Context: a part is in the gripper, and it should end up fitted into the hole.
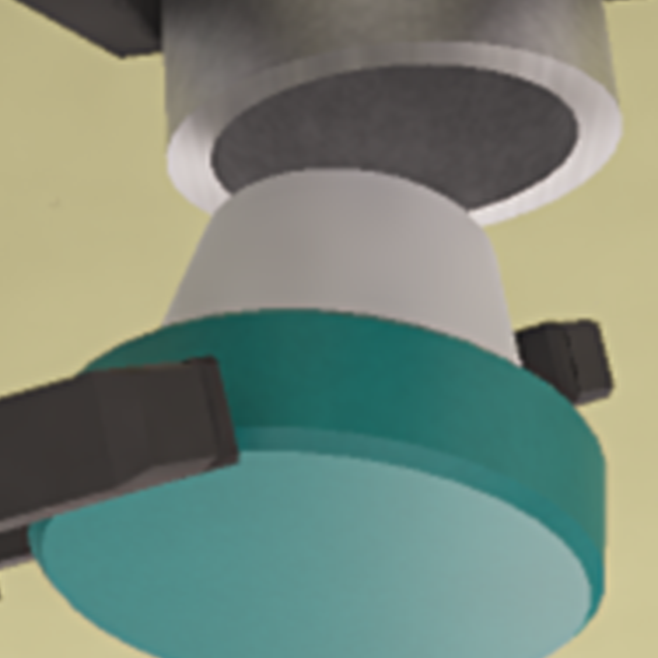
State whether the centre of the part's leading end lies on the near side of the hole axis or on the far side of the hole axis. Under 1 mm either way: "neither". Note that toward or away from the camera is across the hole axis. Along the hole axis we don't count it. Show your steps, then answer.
Leading end at x=348, y=262, hole at x=395, y=152
Gap along the axis ≈ 8.2 mm
Pushed straight in, it lands at x=340, y=158
Its miss has a component of 0.7 px to the far side
Scale that way ≈ 5.84 px/mm
Offset = 0.7 / 5.84 = 0.1 mm
Answer: neither

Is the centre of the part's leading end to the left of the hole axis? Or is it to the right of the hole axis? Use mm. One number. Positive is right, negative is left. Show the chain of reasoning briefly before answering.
Leading end at x=348, y=262, hole at x=395, y=152
Gap along the axis ≈ 8.2 mm
Pushed straight in, it lands at x=340, y=158
Its miss has a component of 55.6 px left
Scale that way ≈ 13.71 px/mm
Offset = 55.6 / 13.71 = 4.1 mm
Answer: -4.1

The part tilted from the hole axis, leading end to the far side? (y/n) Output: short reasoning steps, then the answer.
If it were straight, the part would be seen about 68° from end-on
It's seen about 54° from end-on
Its back end leans 68 - 54 = 14° to the near side, so its leading end points to the far side
Answer: Yes

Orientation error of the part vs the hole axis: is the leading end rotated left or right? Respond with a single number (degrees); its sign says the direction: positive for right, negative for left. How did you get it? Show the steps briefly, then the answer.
Leading end at x=348, y=262
20 mm back along its center line: x=322, y=509
If it were straight, that would be at x=371, y=535
The difference has a component of 44.6 px left
At about 15.02 px/mm, that's 44.6 / 15.02 = 3.0 mm
Its back end leans asin(3.0 / 20) = 9° that way, so its leading end points right
Answer: +9

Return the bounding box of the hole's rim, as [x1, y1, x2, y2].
[210, 64, 579, 226]

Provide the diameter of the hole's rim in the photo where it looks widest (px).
370 px

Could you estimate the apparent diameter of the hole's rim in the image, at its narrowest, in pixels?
158 px

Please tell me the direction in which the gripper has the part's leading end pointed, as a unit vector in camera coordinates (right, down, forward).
[0.08, -0.82, 0.56]

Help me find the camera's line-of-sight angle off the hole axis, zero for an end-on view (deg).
65°

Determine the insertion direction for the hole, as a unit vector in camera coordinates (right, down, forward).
[-0.08, -0.94, 0.34]

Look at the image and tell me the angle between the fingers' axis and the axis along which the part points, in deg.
93°

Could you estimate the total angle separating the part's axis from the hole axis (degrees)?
17°
